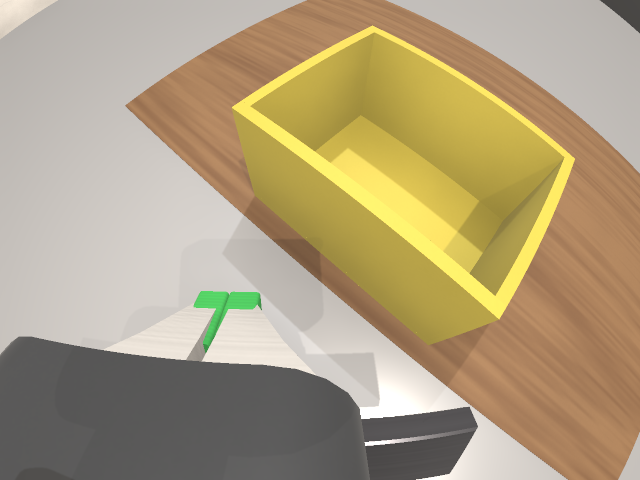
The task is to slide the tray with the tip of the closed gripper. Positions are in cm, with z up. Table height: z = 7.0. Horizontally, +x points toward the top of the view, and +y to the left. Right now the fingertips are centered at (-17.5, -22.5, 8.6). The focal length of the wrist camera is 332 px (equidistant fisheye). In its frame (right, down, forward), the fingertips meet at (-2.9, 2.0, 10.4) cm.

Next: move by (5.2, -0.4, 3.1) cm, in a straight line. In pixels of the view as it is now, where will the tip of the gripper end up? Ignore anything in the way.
(243, 112)

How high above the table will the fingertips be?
4.7 cm

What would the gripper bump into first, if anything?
The tray

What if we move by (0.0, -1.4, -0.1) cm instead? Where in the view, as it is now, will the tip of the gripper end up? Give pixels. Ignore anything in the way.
(272, 303)
